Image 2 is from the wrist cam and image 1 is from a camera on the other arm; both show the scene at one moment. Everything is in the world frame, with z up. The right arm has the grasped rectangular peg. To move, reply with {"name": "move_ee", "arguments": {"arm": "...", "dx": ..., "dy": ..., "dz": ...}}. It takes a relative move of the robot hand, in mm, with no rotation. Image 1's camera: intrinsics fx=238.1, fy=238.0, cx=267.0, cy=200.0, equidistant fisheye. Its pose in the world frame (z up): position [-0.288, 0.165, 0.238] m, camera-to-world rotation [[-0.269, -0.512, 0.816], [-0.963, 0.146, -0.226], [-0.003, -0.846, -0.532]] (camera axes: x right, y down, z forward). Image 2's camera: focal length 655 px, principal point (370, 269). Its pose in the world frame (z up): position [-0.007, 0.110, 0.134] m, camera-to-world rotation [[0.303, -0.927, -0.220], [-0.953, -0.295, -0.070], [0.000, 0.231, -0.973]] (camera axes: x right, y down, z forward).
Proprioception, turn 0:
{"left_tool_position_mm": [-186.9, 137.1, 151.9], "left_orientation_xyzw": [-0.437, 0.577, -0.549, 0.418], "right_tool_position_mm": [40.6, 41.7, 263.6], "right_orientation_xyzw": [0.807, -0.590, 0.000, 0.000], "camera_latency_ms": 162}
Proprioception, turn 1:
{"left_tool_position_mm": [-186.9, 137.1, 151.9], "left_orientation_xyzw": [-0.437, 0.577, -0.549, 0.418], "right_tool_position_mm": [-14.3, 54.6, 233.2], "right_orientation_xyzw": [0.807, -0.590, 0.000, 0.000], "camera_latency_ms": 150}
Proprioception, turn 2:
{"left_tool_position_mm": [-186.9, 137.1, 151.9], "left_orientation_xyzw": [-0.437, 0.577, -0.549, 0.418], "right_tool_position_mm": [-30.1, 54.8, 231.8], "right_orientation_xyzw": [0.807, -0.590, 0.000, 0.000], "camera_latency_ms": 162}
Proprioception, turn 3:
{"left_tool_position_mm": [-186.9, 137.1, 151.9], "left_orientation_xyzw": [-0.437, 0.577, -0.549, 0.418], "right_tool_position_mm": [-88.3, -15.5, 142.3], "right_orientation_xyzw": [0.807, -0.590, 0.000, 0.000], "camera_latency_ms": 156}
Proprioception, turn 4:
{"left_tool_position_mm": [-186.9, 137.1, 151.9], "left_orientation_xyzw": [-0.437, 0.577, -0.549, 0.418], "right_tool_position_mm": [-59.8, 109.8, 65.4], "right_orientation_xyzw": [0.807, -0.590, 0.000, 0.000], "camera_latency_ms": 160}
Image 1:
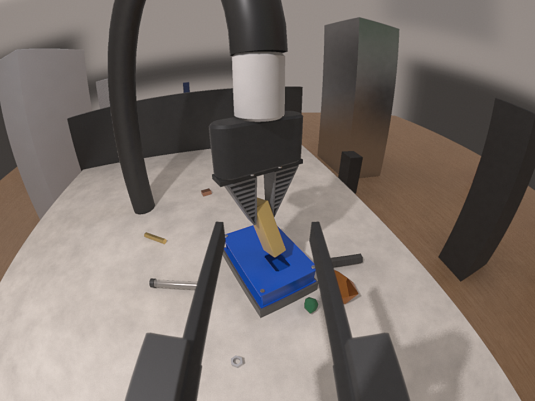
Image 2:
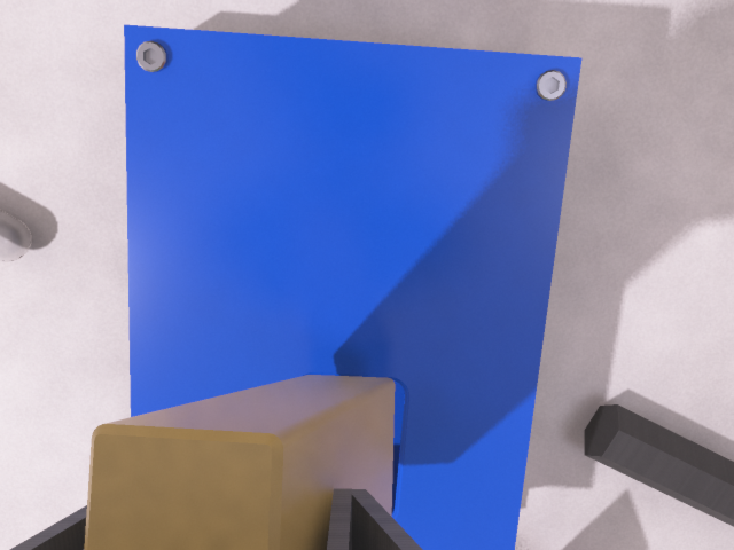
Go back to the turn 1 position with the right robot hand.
{"name": "move_ee", "arguments": {"arm": "right", "dx": 45.5, "dy": -55.2, "dz": 167.8}}
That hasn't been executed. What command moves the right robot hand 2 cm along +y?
{"name": "move_ee", "arguments": {"arm": "right", "dx": 0.0, "dy": 20.0, "dz": 0.0}}
